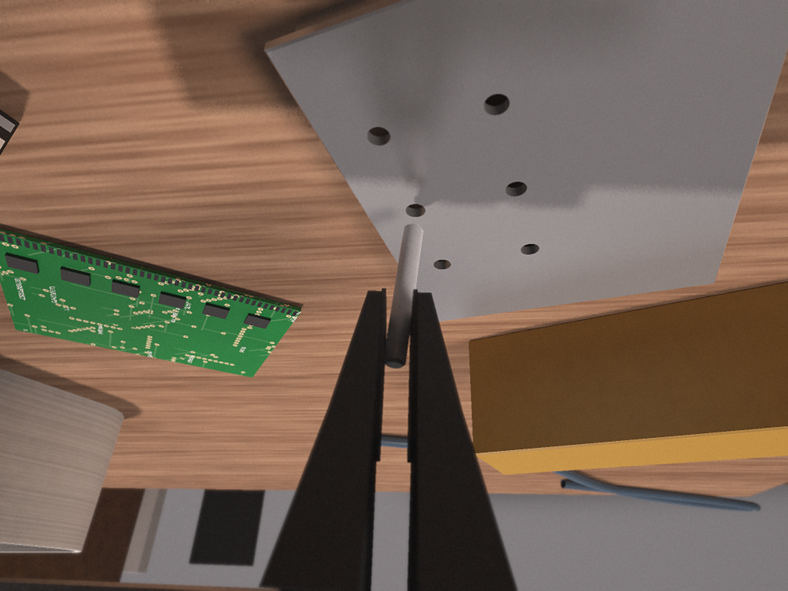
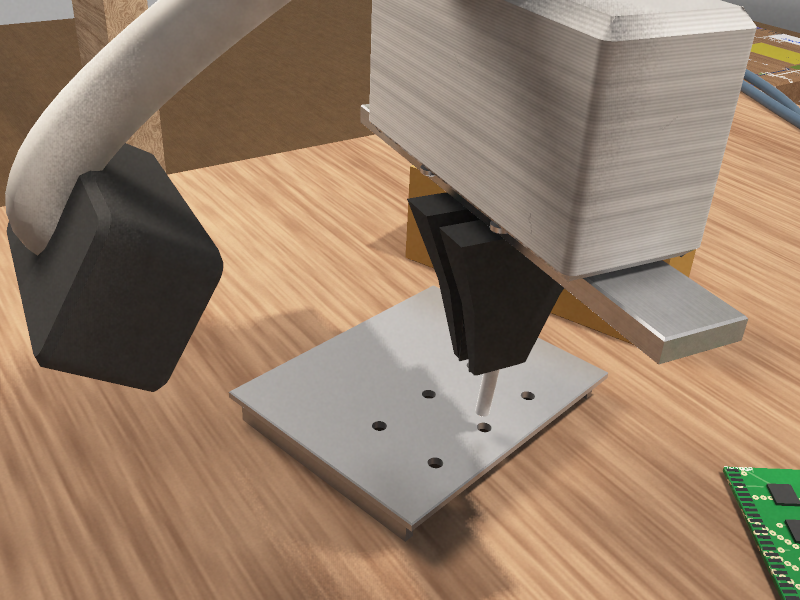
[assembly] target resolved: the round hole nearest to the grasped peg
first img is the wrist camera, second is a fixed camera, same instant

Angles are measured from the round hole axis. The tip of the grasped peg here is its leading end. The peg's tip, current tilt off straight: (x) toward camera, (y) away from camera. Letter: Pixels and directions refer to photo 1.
x
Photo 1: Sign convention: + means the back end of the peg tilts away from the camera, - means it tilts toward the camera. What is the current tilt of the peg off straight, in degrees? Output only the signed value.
+2
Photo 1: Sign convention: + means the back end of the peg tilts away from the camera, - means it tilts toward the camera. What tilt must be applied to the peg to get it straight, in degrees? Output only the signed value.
-2
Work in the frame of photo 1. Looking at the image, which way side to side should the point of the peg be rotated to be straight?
Left
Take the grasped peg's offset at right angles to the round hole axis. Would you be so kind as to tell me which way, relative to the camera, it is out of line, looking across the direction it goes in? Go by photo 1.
Toward the camera
